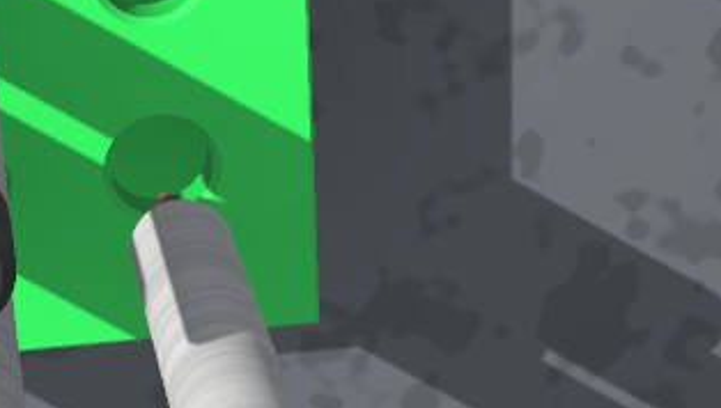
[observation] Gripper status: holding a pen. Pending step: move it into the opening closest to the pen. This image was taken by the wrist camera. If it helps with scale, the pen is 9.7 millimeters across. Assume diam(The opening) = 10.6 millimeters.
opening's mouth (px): (162, 170)
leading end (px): (165, 196)
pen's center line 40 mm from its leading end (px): (222, 377)
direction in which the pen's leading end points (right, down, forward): [-0.07, -0.34, 0.94]
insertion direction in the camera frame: [-0.06, -0.34, 0.94]

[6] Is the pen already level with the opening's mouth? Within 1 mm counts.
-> no
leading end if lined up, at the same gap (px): (166, 182)
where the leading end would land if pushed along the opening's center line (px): (161, 183)

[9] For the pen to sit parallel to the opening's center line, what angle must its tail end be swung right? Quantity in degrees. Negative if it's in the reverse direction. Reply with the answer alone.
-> 0

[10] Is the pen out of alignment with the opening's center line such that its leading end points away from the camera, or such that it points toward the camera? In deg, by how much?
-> 0°

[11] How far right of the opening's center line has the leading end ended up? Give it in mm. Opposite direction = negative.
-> -0.5

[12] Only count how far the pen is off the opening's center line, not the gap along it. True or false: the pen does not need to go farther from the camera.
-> True
